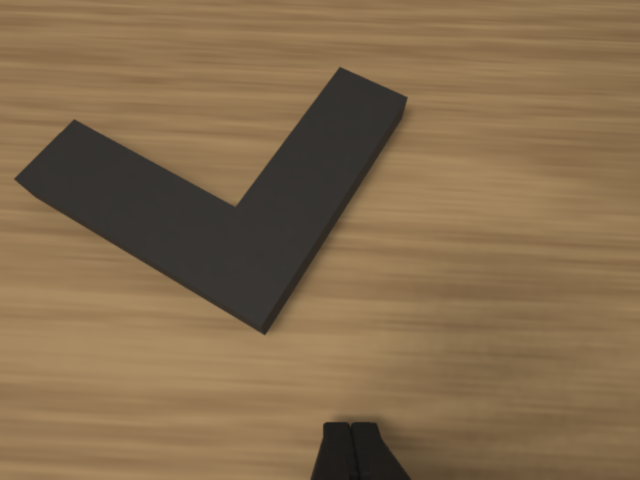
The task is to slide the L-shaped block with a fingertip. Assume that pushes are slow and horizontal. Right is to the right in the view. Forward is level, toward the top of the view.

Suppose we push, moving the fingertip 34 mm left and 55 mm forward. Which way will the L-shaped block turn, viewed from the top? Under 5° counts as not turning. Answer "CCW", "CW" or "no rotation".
CW

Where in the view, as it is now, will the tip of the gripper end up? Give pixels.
[239, 248]

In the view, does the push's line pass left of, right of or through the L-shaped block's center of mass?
Left of it

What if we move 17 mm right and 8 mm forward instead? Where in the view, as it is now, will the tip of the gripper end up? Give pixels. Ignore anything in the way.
[411, 406]

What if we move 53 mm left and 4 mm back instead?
[151, 454]

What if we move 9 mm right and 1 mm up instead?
[382, 436]
